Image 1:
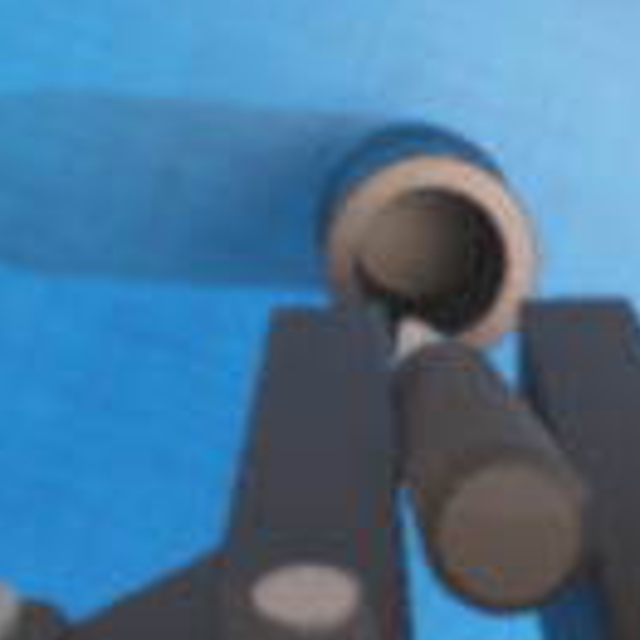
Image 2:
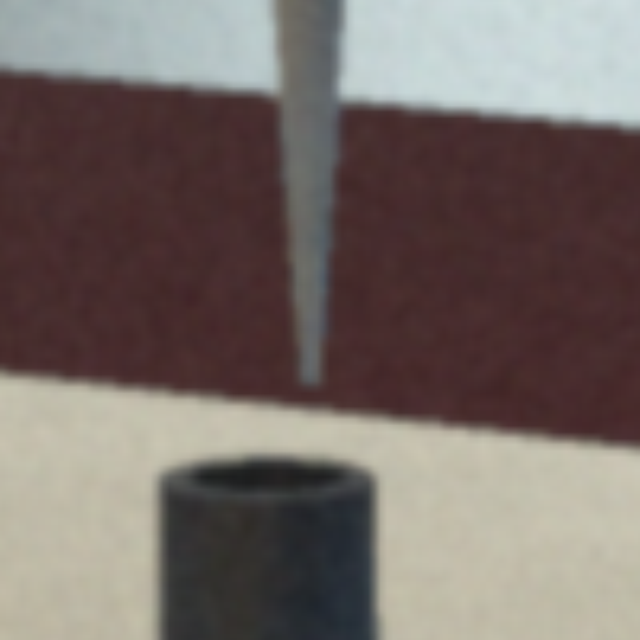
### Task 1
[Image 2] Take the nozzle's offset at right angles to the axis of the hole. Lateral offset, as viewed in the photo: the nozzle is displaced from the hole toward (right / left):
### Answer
Right

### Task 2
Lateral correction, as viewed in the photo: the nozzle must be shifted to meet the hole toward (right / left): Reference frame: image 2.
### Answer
Left

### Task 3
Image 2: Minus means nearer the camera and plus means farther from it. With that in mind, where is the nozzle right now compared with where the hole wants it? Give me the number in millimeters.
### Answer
-3.8 mm

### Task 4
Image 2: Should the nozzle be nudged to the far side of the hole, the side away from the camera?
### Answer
Yes

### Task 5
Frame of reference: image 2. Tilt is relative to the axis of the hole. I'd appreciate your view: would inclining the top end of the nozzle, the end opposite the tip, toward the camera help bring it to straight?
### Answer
Yes

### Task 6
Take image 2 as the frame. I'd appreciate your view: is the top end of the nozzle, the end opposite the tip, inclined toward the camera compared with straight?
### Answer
No
